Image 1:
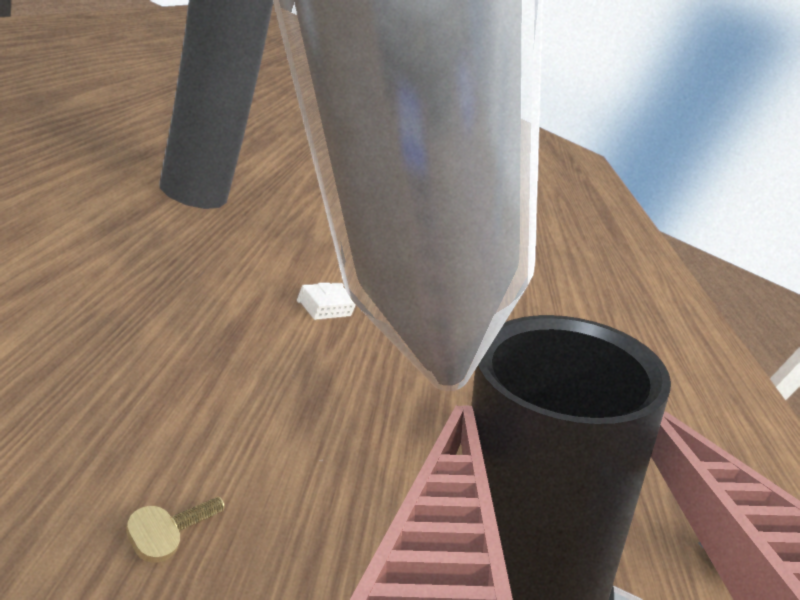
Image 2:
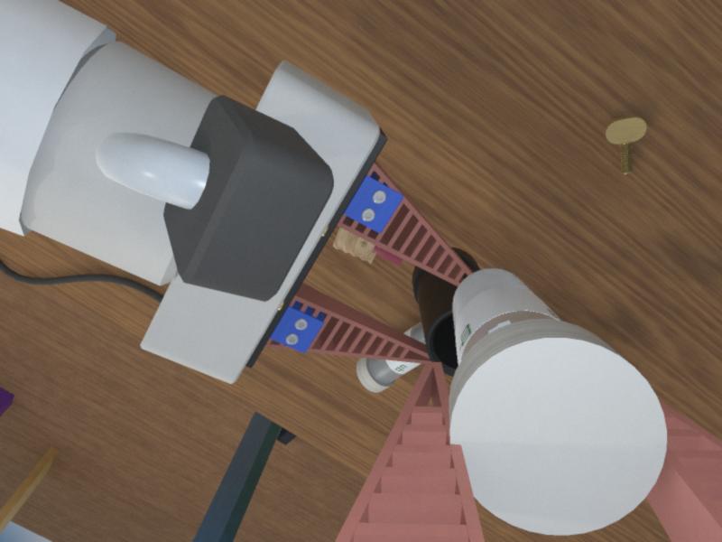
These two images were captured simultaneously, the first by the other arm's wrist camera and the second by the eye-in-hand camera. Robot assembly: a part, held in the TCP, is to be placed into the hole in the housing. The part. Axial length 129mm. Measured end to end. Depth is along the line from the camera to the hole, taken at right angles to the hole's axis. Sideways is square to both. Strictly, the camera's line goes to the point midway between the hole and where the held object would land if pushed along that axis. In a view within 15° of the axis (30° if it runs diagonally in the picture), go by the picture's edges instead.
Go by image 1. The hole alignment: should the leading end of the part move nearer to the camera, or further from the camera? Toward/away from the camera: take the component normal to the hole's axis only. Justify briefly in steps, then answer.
Image 1: tip at (449, 375), hole at (570, 361)
Image 2: tip at (485, 294), hole at (467, 343)
Let g be the gap along the axis, d the offset away from image 1's camera, and s the offset to the right in image 1
s ≈ -20.4 mm
In image 1 it looks -6.5 mm out along the axis: 0.84 g + 0.54 d + 0.06 s = -6.5
In image 2 it looks 13.0 mm across the axis (right is positive): 0.46 d - 0.89 s = 13.0
Solving: g = 0.9 mm, d = -11.2 mm
Answer: Further
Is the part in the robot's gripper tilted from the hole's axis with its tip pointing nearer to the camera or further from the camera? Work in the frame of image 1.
Further
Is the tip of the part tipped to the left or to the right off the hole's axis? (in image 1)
Right
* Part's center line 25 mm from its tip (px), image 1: (436, 260)
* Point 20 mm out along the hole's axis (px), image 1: (589, 261)
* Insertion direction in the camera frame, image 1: [-0.02, 0.88, 0.48]
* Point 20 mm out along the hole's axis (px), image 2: (475, 369)
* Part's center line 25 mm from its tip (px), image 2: (491, 307)
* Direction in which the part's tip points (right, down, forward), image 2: [0.15, -0.13, 0.98]
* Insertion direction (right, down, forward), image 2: [0.03, -0.36, 0.93]
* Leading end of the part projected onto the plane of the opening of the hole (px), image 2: (485, 293)
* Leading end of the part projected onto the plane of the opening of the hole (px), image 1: (448, 380)
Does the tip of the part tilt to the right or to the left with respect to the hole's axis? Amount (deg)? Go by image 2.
1 degree right
